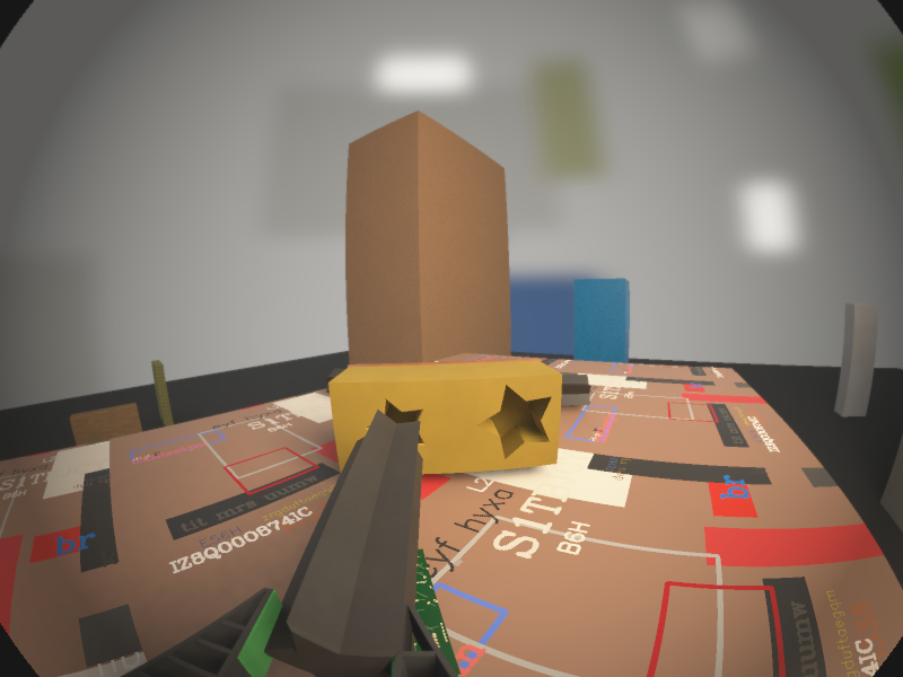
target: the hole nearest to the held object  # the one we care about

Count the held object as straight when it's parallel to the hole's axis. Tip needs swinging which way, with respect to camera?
Away from the camera.

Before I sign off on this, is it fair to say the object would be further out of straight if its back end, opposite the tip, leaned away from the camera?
Yes

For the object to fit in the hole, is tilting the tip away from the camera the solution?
Yes

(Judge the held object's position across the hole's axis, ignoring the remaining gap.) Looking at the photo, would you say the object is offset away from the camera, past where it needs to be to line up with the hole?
No

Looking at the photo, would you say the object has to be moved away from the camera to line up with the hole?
Yes
